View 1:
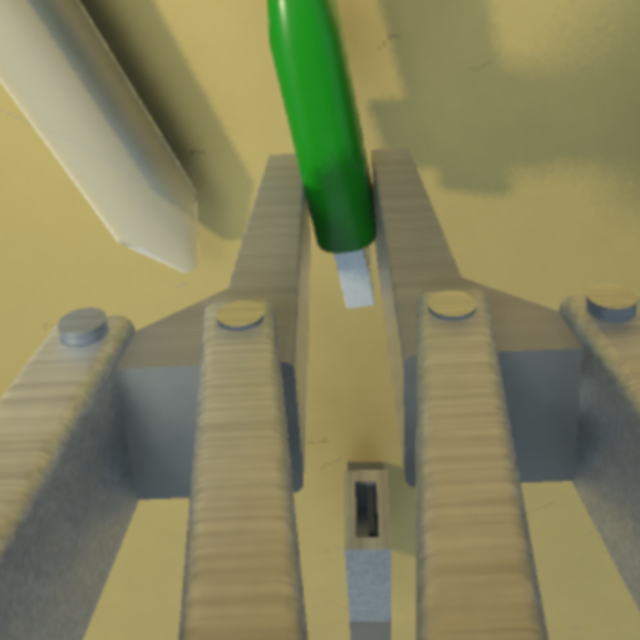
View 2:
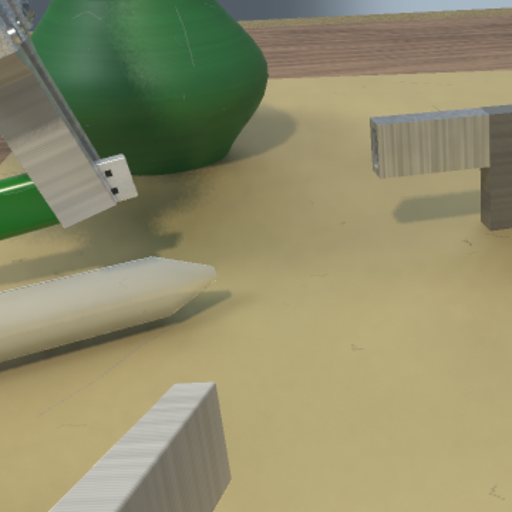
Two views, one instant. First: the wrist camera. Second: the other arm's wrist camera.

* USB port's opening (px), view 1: [366, 508]
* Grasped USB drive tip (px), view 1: [359, 281]
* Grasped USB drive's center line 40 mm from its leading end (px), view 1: [312, 57]
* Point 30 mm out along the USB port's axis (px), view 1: [364, 431]
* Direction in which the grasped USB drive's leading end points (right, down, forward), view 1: [0.18, 0.84, 0.51]
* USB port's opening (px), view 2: [374, 148]
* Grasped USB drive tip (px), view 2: [130, 174]
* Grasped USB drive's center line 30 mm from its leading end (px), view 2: [21, 204]
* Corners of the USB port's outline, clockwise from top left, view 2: [371, 126], [375, 130], [377, 169], [374, 164]
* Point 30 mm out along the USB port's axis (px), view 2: [278, 157]
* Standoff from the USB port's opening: 0.0724 m
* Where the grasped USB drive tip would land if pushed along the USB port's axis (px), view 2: [374, 150]
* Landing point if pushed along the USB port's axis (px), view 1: [366, 504]
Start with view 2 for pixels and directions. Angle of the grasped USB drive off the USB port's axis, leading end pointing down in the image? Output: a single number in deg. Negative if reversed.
-10
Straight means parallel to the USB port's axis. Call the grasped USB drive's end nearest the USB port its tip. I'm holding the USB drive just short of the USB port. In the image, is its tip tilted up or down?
Up
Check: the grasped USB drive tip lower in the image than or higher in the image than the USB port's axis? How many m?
Lower, 0.0008 m
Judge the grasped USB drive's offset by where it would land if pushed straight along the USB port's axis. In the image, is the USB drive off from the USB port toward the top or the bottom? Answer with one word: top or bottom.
bottom
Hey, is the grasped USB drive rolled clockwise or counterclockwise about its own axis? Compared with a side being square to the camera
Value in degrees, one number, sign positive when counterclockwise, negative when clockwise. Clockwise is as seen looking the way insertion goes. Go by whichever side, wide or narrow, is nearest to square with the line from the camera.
-16
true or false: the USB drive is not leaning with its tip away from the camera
false
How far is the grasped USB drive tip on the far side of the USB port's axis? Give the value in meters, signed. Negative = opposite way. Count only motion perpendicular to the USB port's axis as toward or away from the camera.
0.0002
